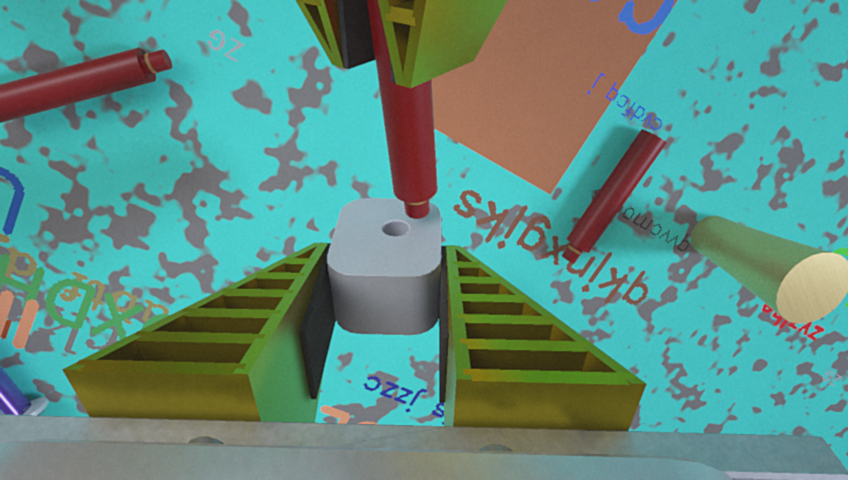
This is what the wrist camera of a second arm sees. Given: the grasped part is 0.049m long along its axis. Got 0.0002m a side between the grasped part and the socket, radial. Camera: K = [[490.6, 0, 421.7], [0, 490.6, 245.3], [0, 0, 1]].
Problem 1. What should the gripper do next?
Swing the grasped part's back end 5° right and 6° to the far side, pivoting on its tip. Shift the grasped part 4.7 mm left and 2.6 mm to the near side. Then push it straight in.
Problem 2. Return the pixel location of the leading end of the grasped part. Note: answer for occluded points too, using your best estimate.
(417, 211)
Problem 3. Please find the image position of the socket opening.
(395, 227)
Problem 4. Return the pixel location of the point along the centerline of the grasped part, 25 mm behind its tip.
(407, 103)
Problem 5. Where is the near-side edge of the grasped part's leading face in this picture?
(418, 219)
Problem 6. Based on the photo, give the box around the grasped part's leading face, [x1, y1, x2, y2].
[405, 203, 429, 219]
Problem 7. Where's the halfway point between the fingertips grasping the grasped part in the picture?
(403, 63)
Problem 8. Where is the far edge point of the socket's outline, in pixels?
(395, 220)
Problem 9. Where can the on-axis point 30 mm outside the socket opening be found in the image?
(391, 87)
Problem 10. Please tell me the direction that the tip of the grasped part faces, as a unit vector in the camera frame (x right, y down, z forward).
[0.07, 0.72, 0.69]
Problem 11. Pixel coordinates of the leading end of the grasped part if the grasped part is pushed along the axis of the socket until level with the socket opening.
(417, 220)
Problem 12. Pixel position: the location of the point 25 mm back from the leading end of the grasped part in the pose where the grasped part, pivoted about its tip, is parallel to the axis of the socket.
(417, 96)
